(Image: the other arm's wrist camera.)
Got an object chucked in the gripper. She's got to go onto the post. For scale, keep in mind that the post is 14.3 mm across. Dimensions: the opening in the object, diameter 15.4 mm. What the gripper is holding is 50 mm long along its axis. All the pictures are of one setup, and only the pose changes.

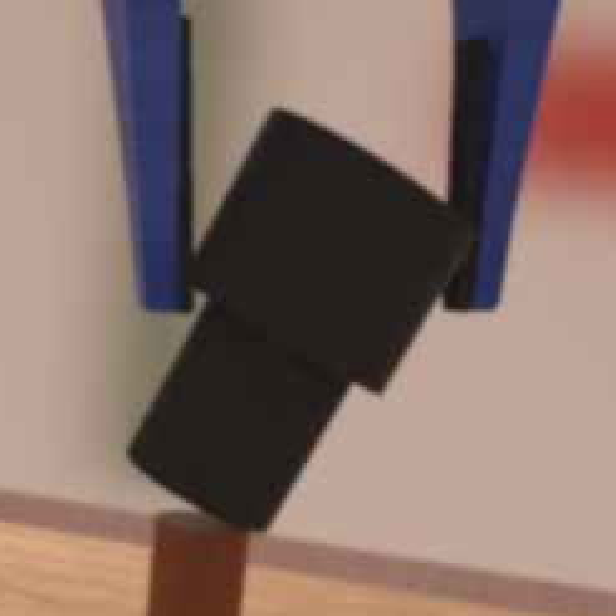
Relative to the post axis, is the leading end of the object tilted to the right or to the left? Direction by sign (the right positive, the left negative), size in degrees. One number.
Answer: -23
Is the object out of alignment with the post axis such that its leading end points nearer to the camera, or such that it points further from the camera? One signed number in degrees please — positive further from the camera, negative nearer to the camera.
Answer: 2
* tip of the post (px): [203, 521]
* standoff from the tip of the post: 4.6 mm

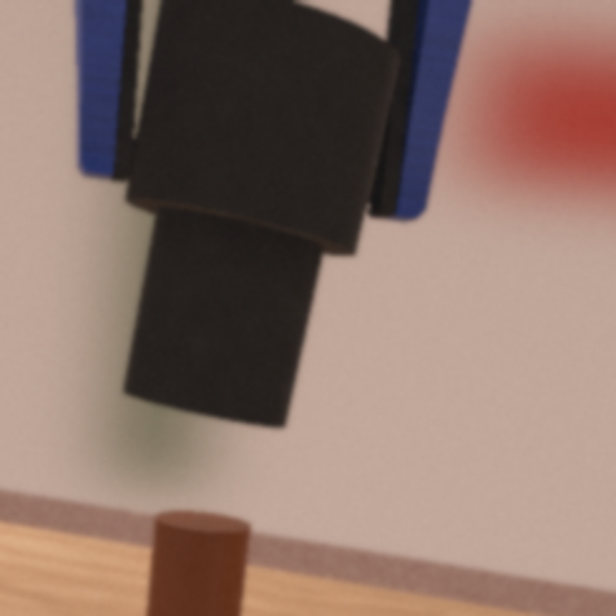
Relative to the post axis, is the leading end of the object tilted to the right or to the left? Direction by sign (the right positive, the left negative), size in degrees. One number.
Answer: -6
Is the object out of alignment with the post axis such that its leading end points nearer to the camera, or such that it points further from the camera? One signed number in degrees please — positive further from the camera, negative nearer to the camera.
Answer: -2
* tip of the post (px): [203, 521]
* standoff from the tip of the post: 16.5 mm

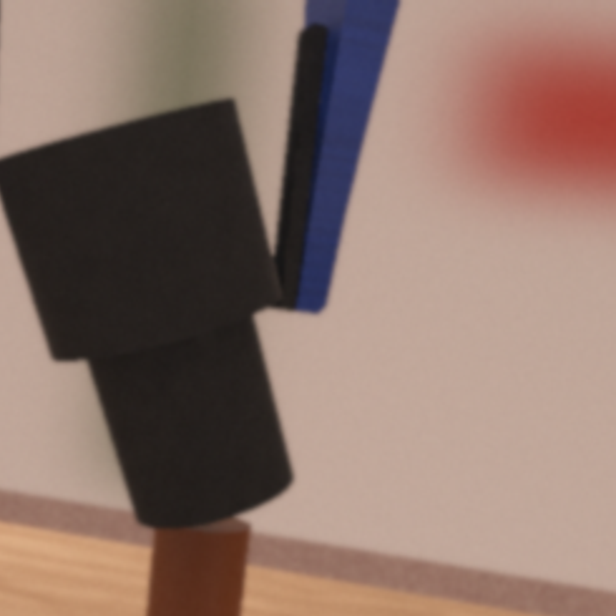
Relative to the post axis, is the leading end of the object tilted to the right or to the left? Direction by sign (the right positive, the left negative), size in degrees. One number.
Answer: 21
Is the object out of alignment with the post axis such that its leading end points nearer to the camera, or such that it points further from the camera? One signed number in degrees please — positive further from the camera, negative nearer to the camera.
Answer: 7
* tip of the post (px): [203, 521]
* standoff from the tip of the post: 4.4 mm

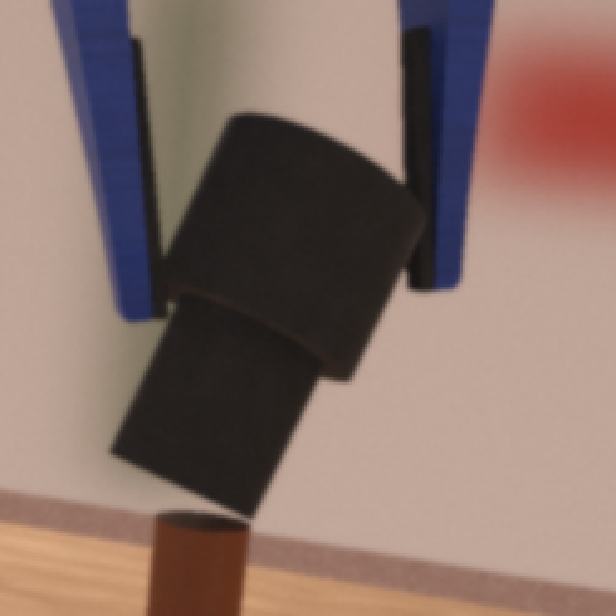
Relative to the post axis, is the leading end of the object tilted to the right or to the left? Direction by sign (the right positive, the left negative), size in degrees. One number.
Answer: -19
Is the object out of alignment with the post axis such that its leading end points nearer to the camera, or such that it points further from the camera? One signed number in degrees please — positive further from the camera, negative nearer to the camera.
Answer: -11
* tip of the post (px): [203, 521]
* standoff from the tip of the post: 4.4 mm

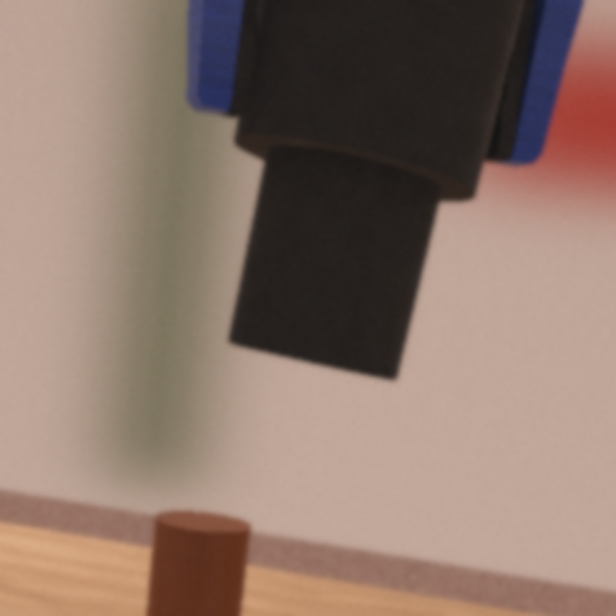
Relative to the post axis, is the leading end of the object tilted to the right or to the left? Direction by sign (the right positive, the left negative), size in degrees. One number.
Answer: -6
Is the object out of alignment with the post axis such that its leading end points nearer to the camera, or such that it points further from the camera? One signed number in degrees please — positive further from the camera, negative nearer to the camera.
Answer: -2
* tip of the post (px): [203, 521]
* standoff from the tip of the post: 25.0 mm

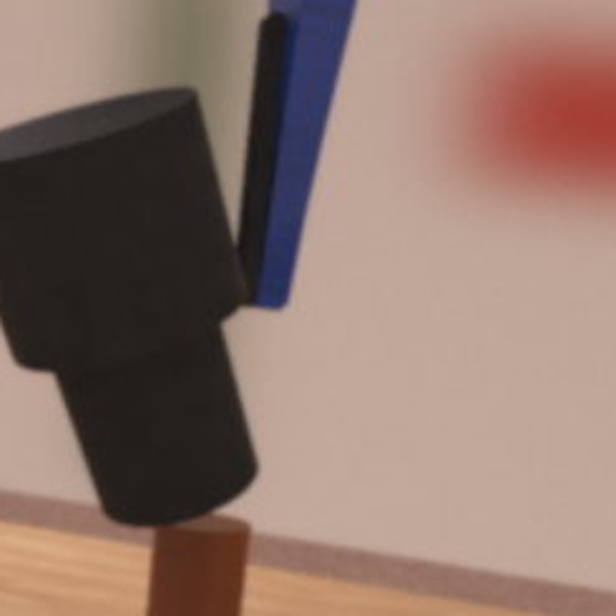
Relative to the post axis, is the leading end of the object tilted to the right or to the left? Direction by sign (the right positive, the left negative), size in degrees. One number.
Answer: 20
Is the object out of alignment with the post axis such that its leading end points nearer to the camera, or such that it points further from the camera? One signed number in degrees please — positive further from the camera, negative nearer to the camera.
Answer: 17
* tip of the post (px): [203, 521]
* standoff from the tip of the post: 5.2 mm

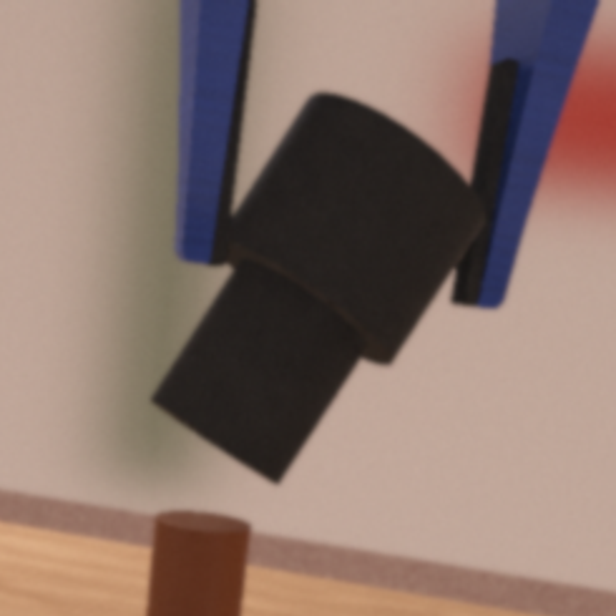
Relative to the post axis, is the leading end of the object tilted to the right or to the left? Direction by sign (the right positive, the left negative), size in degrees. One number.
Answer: -27
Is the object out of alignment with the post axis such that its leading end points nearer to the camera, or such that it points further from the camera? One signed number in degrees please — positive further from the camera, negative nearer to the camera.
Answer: -9
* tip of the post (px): [203, 521]
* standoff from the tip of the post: 10.3 mm

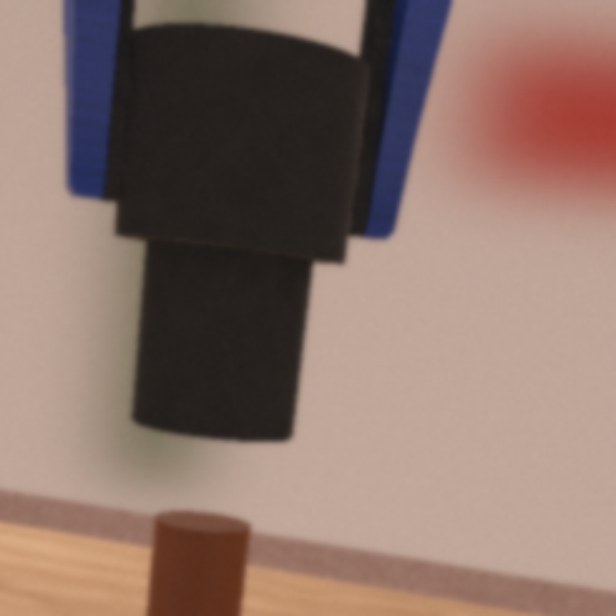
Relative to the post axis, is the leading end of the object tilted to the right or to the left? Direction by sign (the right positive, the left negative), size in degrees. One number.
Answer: 0
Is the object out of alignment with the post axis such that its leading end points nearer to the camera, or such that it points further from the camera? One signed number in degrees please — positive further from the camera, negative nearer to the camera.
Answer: 0
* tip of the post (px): [203, 521]
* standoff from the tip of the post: 13.5 mm
